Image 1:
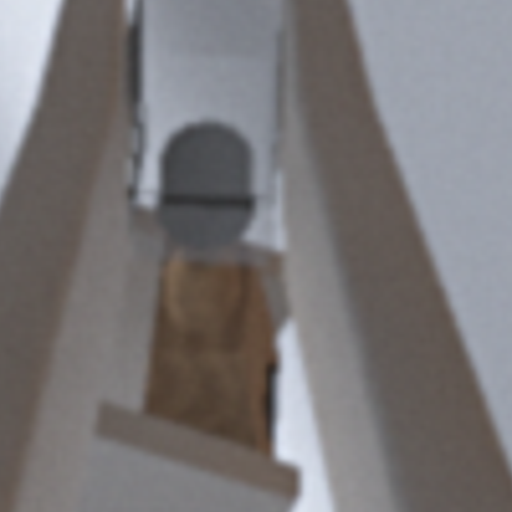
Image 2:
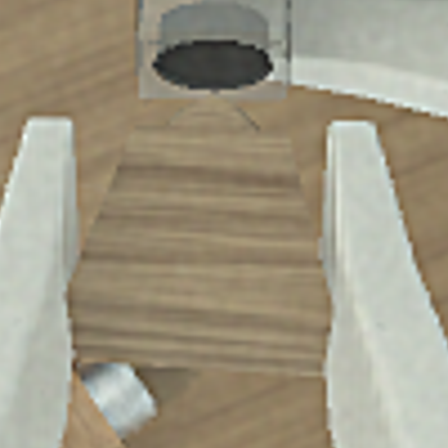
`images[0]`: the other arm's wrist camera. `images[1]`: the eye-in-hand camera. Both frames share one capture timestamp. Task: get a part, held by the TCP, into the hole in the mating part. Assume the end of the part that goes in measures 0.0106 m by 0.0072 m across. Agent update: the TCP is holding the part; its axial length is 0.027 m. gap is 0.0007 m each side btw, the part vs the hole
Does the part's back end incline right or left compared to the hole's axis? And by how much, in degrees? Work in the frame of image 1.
Right, 1°

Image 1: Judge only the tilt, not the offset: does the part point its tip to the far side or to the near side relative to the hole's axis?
Near side

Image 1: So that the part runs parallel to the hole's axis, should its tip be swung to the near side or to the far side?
Far side

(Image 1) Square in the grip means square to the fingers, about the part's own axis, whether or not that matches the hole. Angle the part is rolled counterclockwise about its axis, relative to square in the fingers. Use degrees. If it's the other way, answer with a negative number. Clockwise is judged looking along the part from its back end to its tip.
0

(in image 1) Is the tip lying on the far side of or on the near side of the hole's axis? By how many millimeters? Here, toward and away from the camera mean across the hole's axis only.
Near side, 0.1 mm

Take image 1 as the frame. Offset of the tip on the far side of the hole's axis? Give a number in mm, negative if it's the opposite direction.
-0.1

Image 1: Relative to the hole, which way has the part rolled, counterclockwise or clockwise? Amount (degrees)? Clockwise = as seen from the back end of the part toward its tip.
0°
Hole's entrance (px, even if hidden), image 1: [205, 205]
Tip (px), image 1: [201, 251]
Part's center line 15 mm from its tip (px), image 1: [204, 362]
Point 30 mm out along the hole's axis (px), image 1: [203, 435]
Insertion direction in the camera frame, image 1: [0.01, -0.86, -0.51]
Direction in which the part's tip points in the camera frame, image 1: [-0.02, -0.83, -0.56]
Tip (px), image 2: [214, 107]
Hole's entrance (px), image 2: [213, 65]
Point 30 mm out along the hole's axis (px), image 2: [211, 315]
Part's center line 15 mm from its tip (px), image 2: [205, 231]
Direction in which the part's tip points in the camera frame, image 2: [0.07, -0.84, 0.54]
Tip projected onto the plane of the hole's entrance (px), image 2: [214, 63]
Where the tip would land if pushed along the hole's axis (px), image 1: [202, 205]
